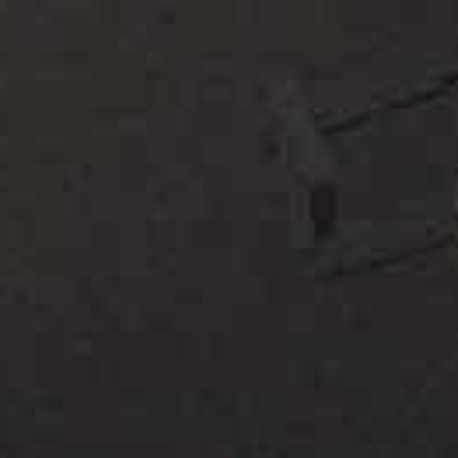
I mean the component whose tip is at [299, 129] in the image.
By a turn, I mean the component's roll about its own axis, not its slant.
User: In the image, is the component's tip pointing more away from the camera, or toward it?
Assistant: Toward
